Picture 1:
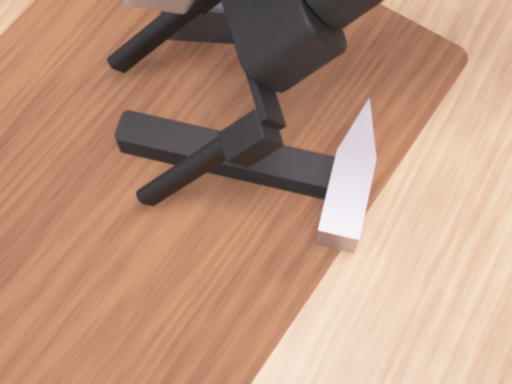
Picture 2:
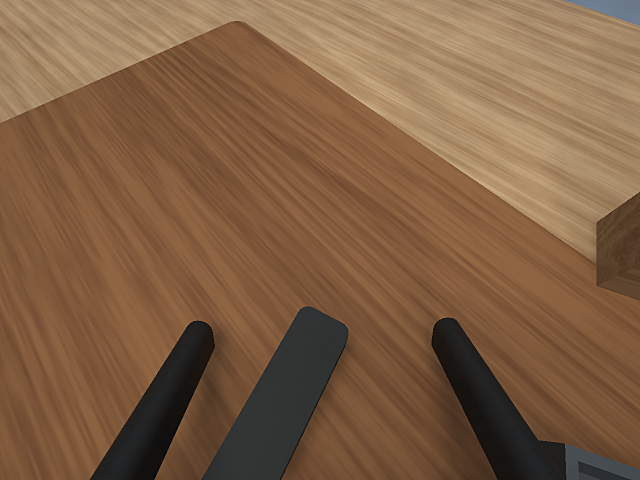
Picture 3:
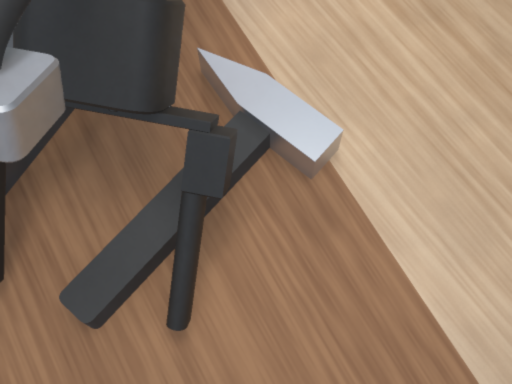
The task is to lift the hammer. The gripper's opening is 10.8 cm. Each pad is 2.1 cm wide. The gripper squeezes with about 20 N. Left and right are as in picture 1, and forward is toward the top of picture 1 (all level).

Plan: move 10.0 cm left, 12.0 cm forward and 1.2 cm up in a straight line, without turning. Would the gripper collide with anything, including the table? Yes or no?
Yes
